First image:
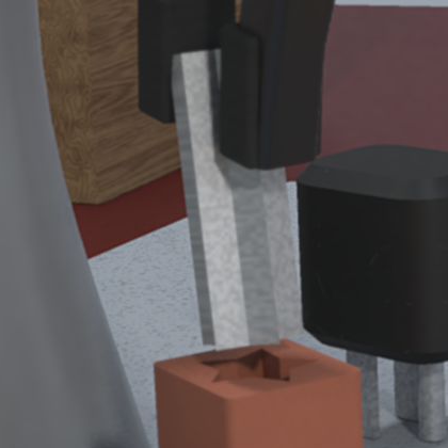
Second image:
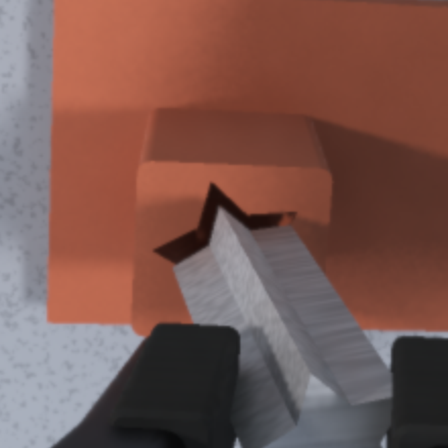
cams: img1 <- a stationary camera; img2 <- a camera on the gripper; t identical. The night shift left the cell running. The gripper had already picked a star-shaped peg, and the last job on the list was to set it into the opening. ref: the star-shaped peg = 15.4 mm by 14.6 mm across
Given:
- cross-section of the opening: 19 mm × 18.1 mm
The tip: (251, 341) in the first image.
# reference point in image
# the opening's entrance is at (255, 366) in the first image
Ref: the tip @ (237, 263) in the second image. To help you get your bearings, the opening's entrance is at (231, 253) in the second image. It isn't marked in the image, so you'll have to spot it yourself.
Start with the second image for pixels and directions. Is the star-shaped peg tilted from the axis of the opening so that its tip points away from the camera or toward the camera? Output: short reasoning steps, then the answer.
Tip at (237, 263)
30 mm back along its center line: (296, 376)
If it were straight, that would be at (245, 372)
The difference has a component of 10.9 px away from the camera
At about 9.17 px/mm, that's 10.9 / 9.17 = 1.2 mm
Its back end leans asin(1.2 / 30) = 2° that way, so its tip points toward the camera
Answer: toward
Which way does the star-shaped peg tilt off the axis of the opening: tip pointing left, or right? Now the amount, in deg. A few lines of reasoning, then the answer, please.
Tip at (237, 263)
30 mm back along its center line: (296, 376)
If it were straight, that would be at (245, 372)
The difference has a component of 51.1 px right
At about 10.03 px/mm, that's 51.1 / 10.03 = 5.1 mm
Its back end leans asin(5.1 / 30) = 10° that way, so its tip points left
Answer: left, 10°
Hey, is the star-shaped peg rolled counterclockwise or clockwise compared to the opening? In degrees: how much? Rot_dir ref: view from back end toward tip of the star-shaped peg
counterclockwise, 2°
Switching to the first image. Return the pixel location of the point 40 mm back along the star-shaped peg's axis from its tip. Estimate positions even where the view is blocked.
(220, 75)
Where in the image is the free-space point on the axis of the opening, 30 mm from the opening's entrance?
(246, 171)
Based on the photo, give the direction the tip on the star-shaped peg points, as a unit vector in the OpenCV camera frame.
[0.12, 0.98, 0.14]
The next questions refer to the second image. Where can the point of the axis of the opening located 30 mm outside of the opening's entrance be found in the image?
(237, 356)
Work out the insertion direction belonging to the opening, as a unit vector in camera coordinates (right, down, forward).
[-0.13, -0.23, 0.96]
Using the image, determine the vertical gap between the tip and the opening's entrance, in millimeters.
3.8 mm
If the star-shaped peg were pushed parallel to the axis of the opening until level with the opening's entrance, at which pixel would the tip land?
(236, 252)
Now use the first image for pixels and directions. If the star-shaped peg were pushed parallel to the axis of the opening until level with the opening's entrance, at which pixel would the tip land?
(252, 365)
